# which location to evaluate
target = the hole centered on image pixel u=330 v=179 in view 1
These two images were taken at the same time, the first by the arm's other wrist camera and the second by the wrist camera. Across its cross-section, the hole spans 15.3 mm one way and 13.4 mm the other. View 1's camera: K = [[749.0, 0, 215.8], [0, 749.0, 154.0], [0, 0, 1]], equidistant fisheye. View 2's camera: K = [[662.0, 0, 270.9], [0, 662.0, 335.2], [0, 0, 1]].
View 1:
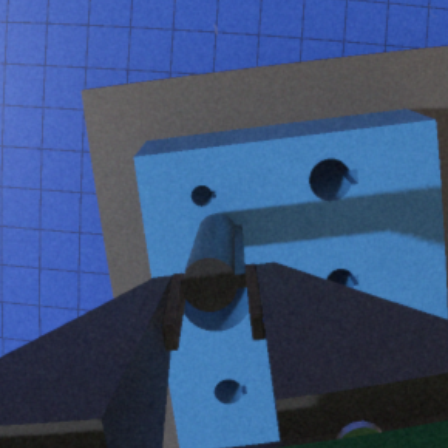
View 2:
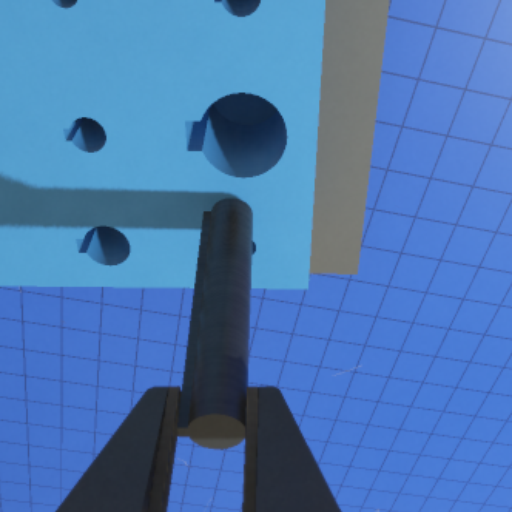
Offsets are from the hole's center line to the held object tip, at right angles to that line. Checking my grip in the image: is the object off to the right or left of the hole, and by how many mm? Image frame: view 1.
Left, 34.8 mm
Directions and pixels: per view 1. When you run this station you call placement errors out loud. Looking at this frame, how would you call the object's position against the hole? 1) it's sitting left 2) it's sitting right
1
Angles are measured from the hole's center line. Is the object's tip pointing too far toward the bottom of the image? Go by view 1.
Yes
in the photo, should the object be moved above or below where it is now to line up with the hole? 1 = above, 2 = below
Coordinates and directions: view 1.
1
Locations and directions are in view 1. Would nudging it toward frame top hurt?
No
